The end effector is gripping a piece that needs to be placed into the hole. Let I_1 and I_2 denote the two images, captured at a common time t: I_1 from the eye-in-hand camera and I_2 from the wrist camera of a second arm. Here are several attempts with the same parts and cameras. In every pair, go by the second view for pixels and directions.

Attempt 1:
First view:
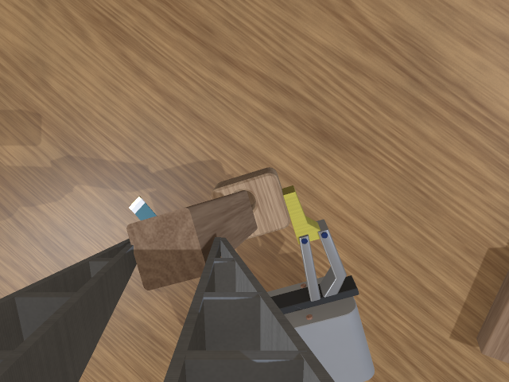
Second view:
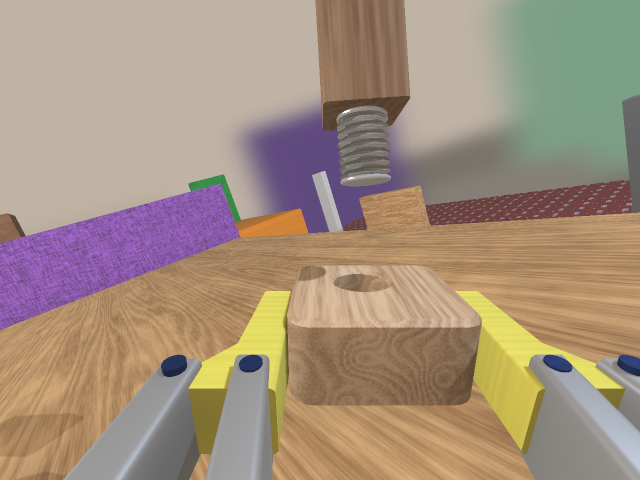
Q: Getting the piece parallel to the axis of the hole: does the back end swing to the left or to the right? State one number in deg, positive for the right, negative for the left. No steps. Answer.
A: 6
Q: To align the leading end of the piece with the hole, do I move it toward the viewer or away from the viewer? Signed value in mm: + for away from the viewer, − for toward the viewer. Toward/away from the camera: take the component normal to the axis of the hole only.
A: -3.0
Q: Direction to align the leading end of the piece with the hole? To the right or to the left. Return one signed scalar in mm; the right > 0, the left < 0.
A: -0.4
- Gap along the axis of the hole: 30.5 mm

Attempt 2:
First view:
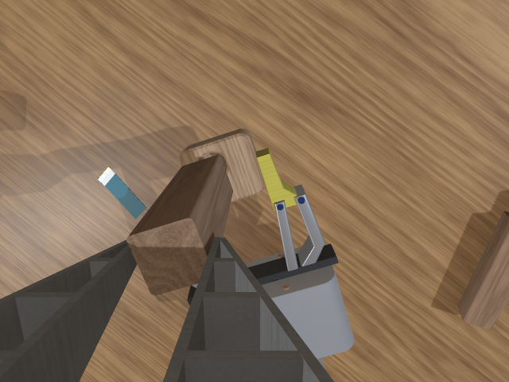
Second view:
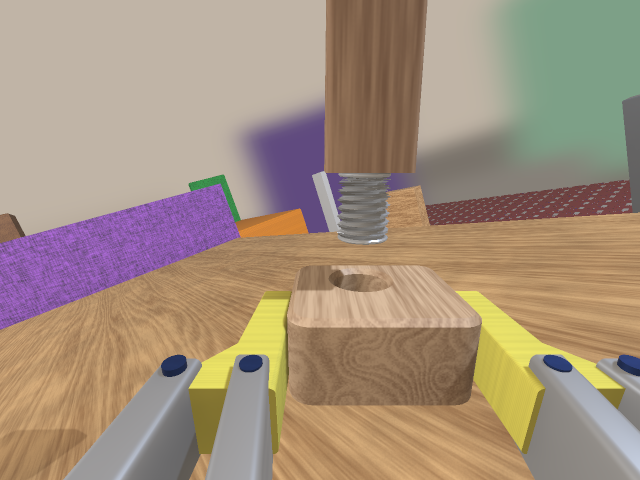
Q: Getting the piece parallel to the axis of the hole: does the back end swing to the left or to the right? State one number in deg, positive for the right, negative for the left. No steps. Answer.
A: 0
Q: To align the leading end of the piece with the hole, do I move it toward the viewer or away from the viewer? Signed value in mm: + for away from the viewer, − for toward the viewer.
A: 0.0
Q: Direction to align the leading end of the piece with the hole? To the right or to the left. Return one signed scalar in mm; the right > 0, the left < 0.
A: 0.0
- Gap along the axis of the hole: 13.4 mm

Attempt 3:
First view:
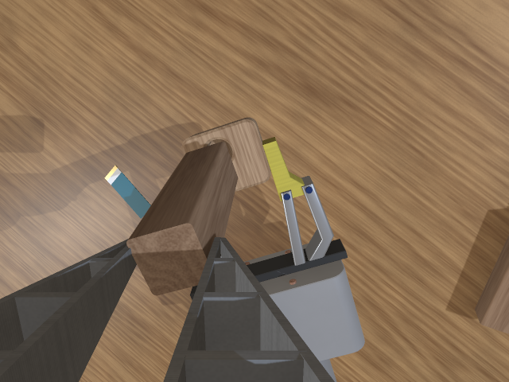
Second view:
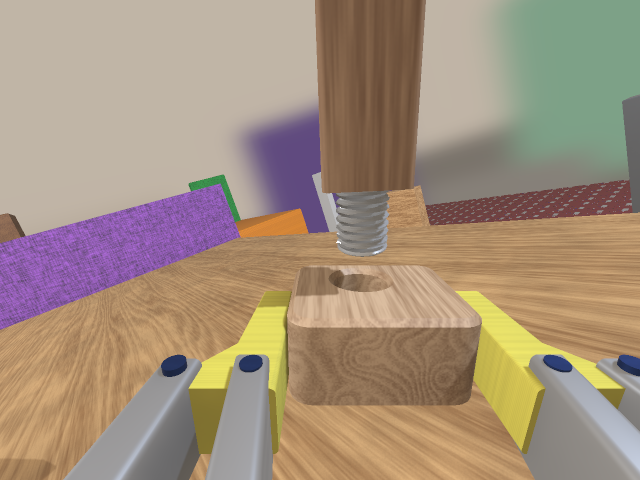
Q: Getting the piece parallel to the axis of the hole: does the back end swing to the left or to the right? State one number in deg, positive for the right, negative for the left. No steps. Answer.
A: 2
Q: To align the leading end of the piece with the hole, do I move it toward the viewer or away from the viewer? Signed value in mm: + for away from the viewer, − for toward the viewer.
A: 0.1
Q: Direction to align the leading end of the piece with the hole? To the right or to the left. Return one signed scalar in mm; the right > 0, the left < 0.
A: 0.0
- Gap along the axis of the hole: 10.7 mm

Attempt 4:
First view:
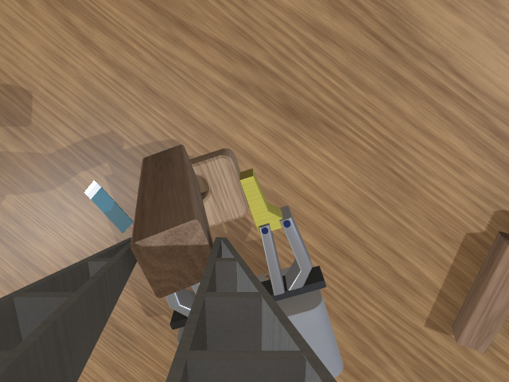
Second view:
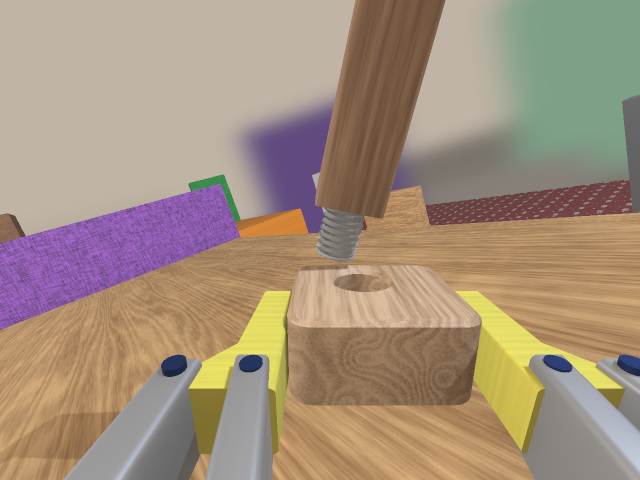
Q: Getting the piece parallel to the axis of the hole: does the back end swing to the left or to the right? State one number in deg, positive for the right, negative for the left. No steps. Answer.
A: -12
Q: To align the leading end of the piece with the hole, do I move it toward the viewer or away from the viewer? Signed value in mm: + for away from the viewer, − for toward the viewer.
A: -21.2
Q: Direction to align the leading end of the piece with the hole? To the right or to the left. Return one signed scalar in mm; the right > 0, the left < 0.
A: 9.3
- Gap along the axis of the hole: 2.2 mm

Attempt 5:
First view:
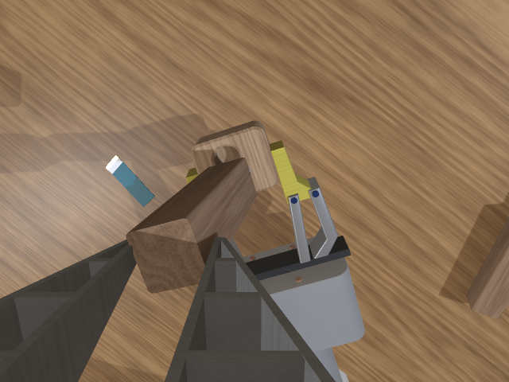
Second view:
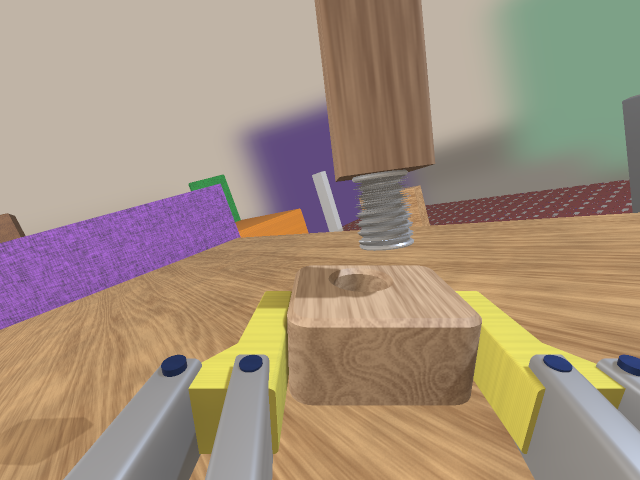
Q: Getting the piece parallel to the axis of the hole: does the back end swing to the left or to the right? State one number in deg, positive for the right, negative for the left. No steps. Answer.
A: 9
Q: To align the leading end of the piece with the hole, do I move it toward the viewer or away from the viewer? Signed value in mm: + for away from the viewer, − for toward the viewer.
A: 6.2
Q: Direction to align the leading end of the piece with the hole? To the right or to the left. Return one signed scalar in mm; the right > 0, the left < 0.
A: -7.3
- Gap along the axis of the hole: 13.3 mm
